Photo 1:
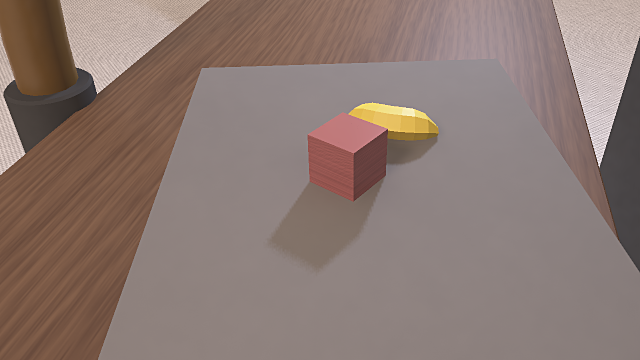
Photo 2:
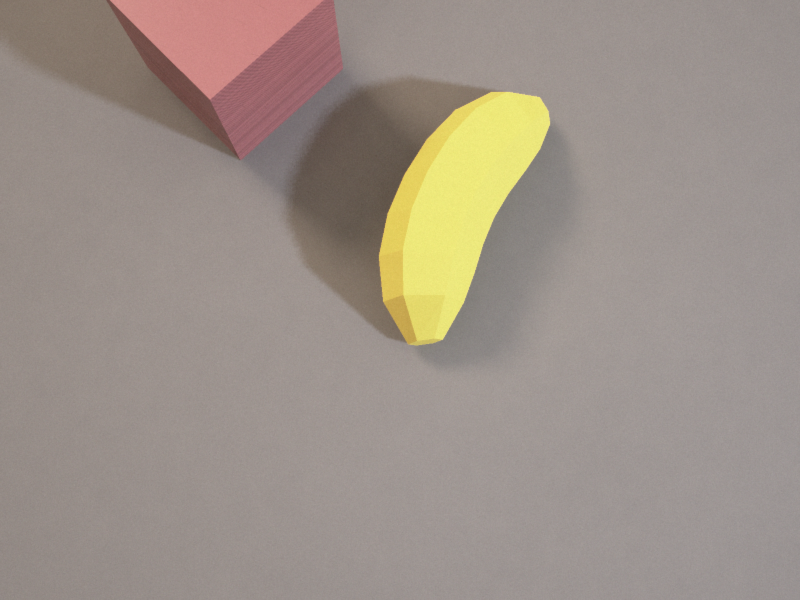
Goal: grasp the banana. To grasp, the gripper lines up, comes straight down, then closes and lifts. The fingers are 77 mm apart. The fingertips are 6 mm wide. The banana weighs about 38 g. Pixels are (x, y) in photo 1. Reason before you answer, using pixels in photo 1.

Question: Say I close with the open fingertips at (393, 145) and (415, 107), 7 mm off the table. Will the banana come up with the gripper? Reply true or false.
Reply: Way in: clear.
The fingers overlap it by 20 mm from their tips.
Width at the pads: 33 mm
Once gripped, the pads press on it about 10° from head-on.
Weight: about 38 g
Center of mass: (390, 121), 12 mm horizontally from the middle of where it's gripped
The pads can hold that.
Answer: true
